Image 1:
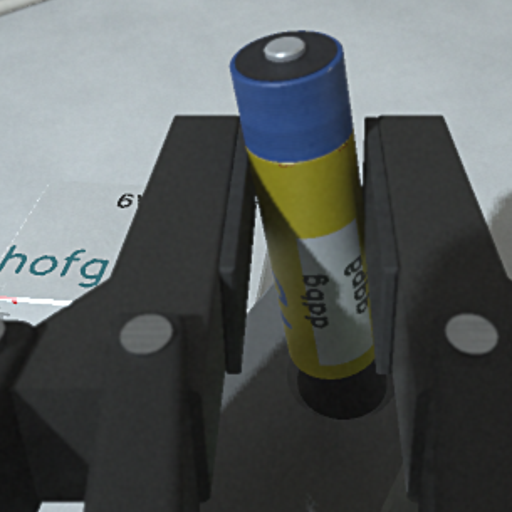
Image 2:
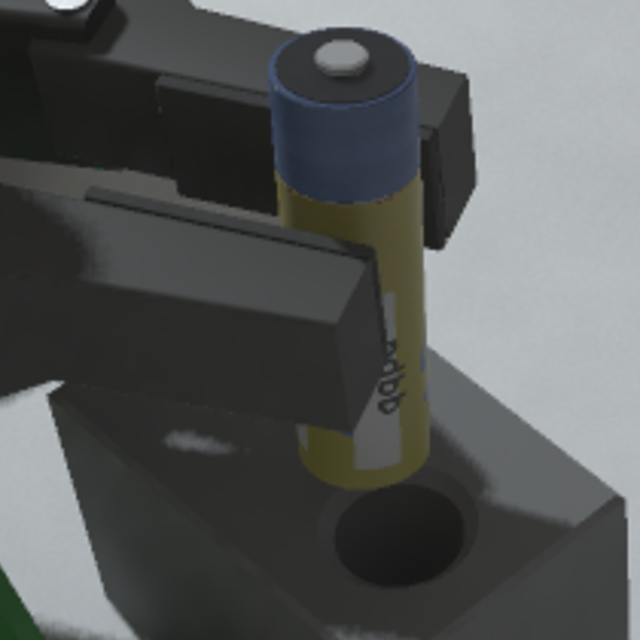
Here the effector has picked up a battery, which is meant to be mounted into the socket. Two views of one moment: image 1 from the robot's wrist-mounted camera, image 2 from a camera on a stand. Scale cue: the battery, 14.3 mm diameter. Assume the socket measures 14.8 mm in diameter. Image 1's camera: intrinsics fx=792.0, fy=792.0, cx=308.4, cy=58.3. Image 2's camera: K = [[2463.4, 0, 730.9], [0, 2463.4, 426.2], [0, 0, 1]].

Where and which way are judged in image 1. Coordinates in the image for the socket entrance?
[342, 373]
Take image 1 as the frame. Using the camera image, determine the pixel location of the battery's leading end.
[334, 342]
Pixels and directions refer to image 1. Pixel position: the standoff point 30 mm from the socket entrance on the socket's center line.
[346, 229]
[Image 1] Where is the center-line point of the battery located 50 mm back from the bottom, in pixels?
[285, 54]
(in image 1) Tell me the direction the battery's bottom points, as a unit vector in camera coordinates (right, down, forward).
[0.14, 0.88, 0.46]
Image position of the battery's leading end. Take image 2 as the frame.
[365, 447]
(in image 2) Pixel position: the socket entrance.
[398, 525]
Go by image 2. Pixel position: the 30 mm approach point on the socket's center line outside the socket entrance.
[373, 345]
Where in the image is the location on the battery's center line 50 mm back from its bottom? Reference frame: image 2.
[342, 64]
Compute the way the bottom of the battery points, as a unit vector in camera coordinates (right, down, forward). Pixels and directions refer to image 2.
[-0.06, 0.74, 0.67]
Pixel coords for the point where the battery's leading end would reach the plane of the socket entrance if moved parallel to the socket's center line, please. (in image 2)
[374, 509]
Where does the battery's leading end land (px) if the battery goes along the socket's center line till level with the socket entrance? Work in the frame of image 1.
[333, 391]
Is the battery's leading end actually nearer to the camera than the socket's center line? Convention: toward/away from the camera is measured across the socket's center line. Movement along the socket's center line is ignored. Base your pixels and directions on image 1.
Yes
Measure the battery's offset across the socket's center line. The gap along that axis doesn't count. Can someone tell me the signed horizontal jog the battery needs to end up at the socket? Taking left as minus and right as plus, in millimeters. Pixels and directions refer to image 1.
+1.3 mm
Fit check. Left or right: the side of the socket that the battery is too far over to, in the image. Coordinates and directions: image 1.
Left
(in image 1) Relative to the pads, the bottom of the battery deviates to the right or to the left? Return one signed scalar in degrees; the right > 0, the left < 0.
8
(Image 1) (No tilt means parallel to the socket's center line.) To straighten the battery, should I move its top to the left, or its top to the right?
Top to the right
